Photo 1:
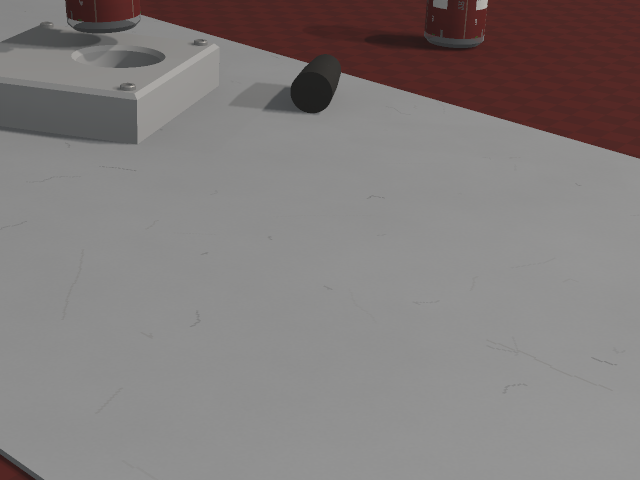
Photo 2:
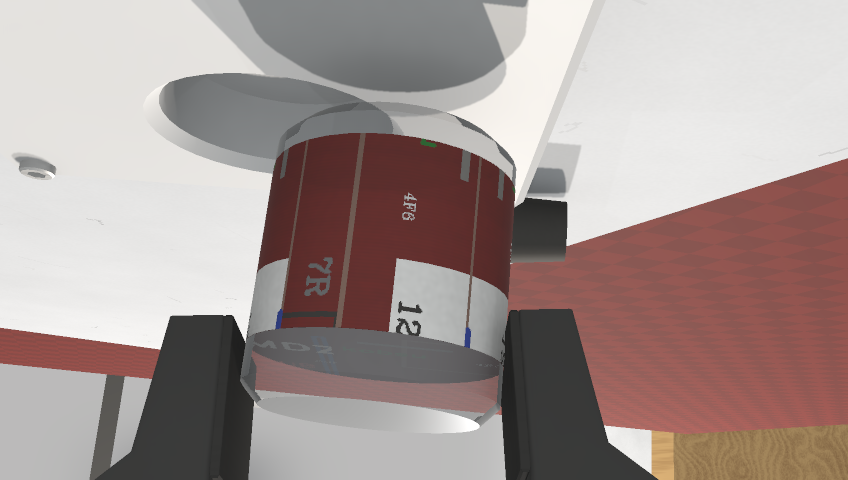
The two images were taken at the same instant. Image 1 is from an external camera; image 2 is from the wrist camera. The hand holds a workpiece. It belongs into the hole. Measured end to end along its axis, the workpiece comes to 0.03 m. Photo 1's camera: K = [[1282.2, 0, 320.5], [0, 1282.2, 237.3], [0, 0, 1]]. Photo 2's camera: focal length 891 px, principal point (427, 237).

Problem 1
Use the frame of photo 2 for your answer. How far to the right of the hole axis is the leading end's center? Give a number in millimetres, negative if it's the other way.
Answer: 14.8
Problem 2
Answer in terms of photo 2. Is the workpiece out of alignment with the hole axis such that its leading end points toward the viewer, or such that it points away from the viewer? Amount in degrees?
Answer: Away, 3 degrees
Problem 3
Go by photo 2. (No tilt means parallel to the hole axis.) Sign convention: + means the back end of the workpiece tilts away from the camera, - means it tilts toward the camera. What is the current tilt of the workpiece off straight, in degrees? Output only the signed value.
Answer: -3
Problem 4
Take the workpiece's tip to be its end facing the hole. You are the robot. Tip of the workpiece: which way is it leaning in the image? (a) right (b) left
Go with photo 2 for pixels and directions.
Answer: a
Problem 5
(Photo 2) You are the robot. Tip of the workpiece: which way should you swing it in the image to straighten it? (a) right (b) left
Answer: b
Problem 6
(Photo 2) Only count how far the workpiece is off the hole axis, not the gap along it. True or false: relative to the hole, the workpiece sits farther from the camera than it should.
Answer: False
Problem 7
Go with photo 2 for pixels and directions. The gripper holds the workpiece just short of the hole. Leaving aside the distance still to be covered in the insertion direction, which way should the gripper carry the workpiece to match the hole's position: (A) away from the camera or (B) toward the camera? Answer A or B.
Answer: A
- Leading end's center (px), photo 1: (104, 26)
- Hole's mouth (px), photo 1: (118, 56)
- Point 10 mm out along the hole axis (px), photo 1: (118, 28)
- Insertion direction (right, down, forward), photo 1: [-0.05, 0.93, 0.37]
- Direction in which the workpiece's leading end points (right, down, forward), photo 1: [0.01, 0.92, 0.38]
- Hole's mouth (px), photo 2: (276, 131)
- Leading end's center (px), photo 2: (398, 149)
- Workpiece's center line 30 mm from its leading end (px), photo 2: (368, 416)
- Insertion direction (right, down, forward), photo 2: [0.07, -0.96, 0.28]
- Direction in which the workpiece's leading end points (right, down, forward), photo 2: [0.09, -0.94, 0.32]
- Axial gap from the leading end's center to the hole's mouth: 6.2 mm
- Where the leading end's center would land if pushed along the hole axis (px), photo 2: (403, 99)
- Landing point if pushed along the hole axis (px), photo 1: (104, 42)
